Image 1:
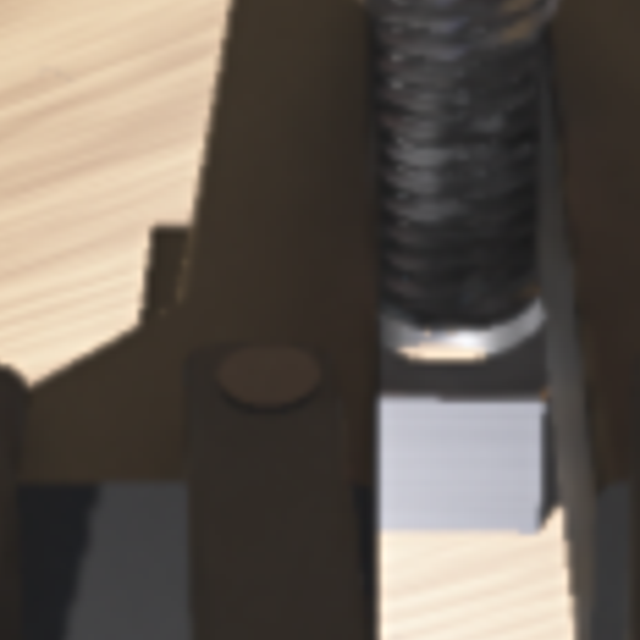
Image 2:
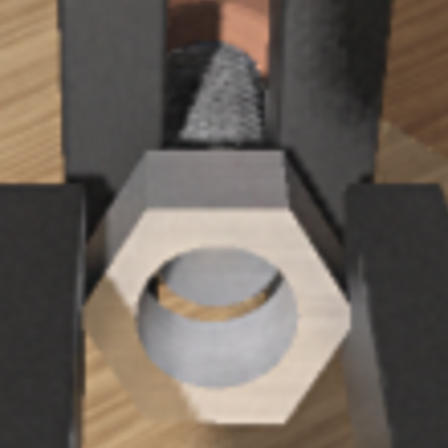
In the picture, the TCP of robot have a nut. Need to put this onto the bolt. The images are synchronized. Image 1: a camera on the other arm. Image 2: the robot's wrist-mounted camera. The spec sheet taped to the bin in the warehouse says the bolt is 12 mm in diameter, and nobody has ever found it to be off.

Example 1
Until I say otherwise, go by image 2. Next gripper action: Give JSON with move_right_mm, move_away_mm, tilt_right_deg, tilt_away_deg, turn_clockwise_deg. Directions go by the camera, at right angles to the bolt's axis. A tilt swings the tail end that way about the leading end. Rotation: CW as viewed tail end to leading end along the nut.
{"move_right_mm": 0.4, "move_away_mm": 0.1, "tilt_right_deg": 0, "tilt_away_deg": 0, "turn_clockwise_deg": 0}
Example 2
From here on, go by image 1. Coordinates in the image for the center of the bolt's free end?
(451, 273)
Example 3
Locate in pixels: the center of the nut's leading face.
(445, 285)
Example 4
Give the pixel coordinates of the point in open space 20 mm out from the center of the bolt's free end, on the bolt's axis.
(448, 526)
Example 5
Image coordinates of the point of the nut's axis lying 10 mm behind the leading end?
(443, 414)
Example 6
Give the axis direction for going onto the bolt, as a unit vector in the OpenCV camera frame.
[0.00, -0.90, -0.44]
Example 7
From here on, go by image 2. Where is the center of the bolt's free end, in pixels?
(217, 248)
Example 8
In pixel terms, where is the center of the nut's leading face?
(213, 253)
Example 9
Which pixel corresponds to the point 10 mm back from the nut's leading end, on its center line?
(216, 316)
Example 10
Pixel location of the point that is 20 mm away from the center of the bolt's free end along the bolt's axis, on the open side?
(225, 380)
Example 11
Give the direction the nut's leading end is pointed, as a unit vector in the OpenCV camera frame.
[0.01, -0.33, 0.94]
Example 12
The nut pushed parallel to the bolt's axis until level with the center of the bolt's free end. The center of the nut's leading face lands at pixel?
(212, 248)
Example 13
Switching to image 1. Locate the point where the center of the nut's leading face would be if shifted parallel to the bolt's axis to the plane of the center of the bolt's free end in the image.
(445, 273)
